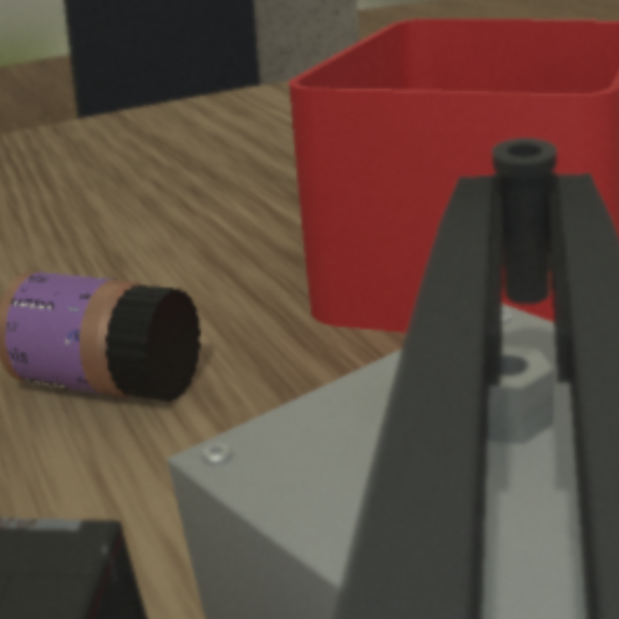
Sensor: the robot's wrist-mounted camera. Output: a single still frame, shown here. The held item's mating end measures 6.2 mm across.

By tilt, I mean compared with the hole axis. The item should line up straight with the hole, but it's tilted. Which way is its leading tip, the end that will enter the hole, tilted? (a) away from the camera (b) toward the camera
a
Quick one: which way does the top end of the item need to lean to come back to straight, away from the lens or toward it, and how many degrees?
Away from the lens, 6°
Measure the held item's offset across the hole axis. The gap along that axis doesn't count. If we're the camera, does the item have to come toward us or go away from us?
away from us
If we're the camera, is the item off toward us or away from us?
toward us
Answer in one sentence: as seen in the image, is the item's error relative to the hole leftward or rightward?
Its error is rightward.
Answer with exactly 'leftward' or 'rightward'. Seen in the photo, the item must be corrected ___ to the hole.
leftward
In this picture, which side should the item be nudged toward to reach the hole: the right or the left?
It should be nudged toward the left.
